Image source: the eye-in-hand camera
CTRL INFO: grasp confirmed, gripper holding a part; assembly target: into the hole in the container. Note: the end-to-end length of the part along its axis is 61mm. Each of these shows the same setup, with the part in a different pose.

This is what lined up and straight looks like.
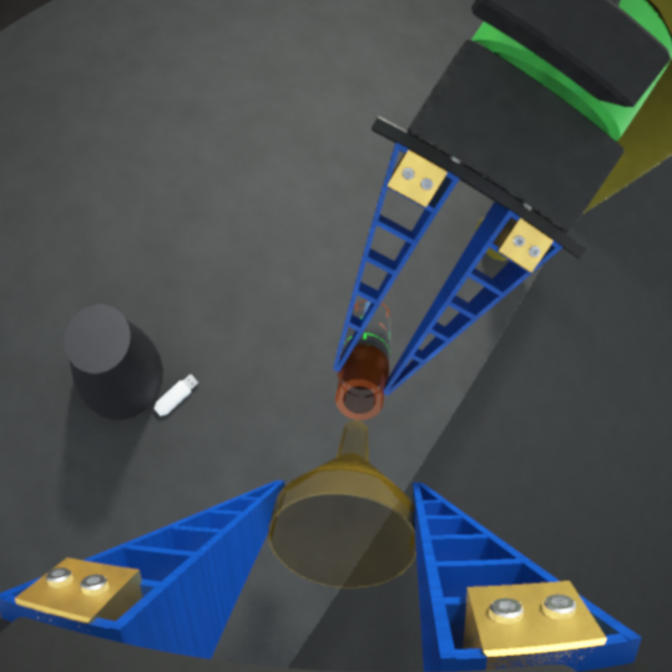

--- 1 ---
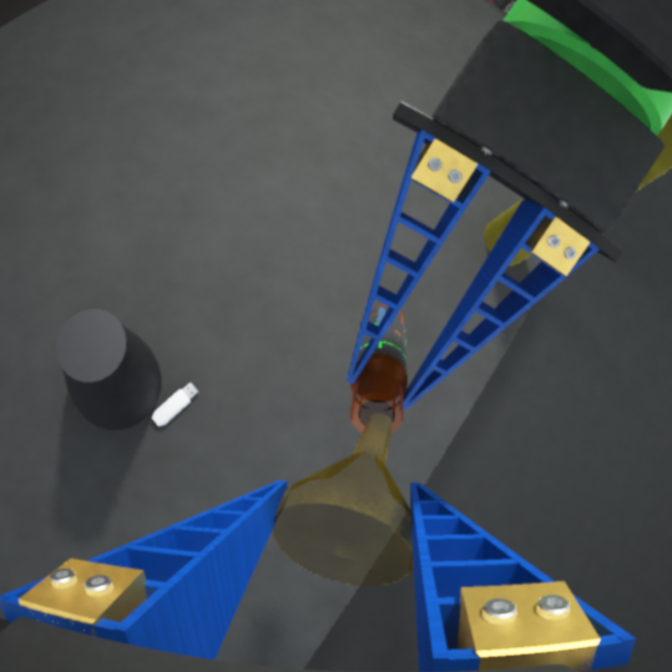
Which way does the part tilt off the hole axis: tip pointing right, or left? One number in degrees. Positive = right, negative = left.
10
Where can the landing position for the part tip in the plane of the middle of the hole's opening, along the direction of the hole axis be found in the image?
x=380, y=417
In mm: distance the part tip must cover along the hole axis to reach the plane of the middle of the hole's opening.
3.9 mm

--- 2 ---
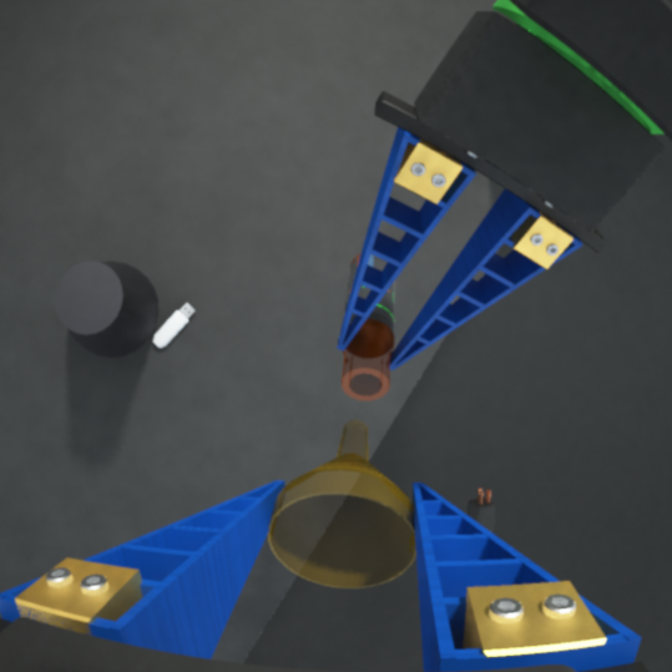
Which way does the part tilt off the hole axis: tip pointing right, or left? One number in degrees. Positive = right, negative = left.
2
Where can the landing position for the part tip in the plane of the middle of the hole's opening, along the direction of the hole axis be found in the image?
x=358, y=381
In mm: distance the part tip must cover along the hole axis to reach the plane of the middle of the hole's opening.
27.4 mm

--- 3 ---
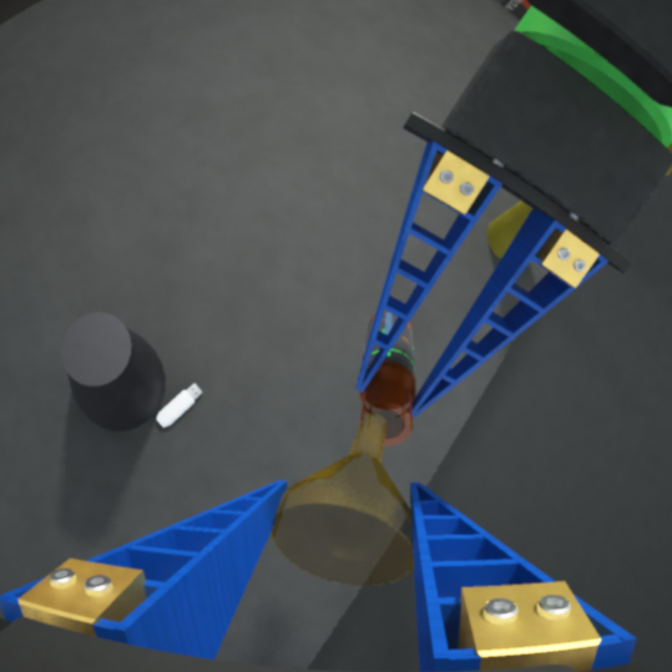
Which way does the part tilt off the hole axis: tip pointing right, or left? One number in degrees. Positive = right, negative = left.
7
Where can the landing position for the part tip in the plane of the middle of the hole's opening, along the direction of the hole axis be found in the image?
x=374, y=418
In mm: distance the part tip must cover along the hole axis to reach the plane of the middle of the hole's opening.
3.1 mm

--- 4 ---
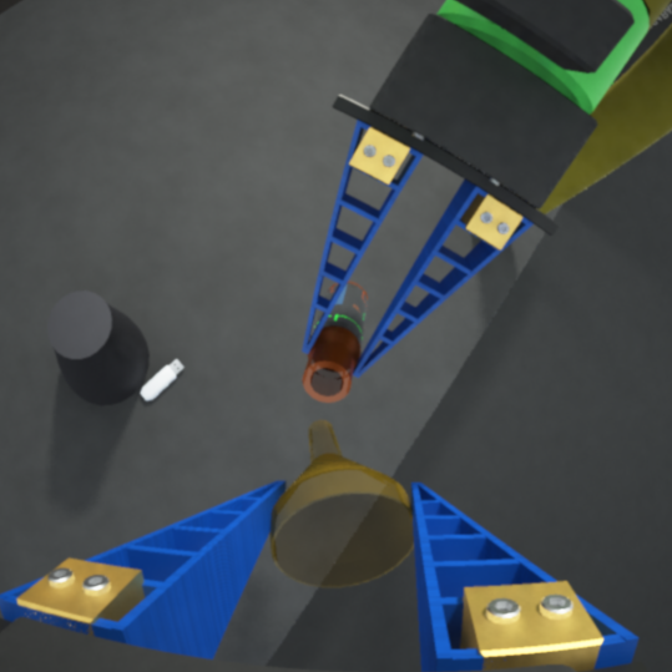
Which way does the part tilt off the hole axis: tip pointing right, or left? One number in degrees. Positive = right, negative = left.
-14
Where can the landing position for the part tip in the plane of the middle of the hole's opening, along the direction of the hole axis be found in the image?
x=327, y=395
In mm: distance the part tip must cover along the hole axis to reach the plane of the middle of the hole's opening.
24.8 mm
